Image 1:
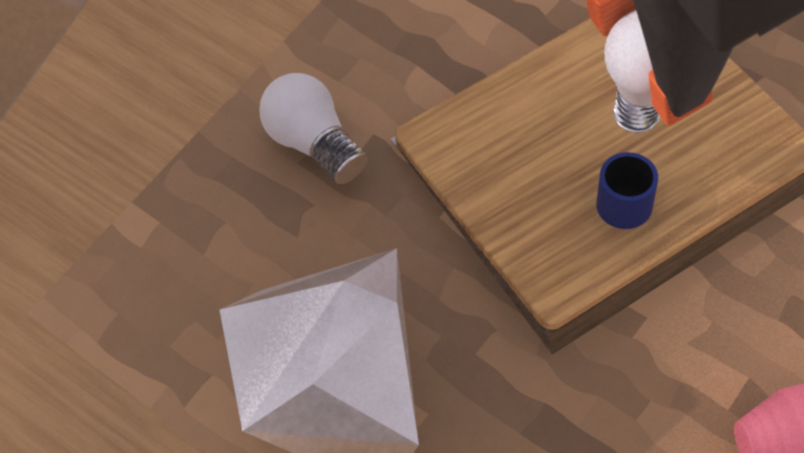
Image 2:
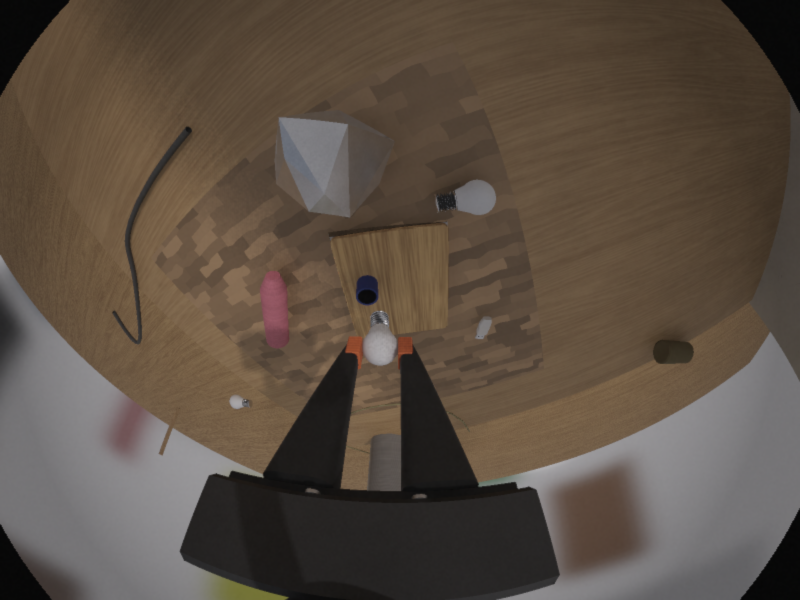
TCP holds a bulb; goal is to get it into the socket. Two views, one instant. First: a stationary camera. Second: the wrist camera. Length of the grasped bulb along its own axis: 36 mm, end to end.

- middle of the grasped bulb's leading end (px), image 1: x=635, y=115
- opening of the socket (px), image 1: x=628, y=176
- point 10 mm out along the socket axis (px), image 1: x=632, y=154
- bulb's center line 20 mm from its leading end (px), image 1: x=646, y=66
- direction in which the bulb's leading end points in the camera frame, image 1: [0.04, 0.52, 0.85]
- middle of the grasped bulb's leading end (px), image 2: x=379, y=316
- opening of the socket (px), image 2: x=367, y=296
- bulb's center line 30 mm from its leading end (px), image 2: x=380, y=353
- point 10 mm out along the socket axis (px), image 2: x=367, y=306
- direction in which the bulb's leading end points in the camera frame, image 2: [-0.06, -0.70, 0.72]
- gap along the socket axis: 14 mm
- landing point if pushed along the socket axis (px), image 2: x=378, y=302
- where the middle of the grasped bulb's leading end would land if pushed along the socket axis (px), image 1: x=630, y=146

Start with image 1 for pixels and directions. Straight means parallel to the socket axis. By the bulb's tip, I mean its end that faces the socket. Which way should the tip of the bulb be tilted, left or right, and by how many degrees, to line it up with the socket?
Right, 2 degrees

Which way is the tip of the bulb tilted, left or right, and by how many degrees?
Left, 2 degrees

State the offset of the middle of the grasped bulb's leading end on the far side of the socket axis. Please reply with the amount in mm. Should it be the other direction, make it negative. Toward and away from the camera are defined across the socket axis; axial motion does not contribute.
9

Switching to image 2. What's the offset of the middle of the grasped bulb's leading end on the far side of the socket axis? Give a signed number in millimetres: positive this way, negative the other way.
5

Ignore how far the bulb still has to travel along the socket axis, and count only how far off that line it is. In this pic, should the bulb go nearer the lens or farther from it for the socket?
Nearer
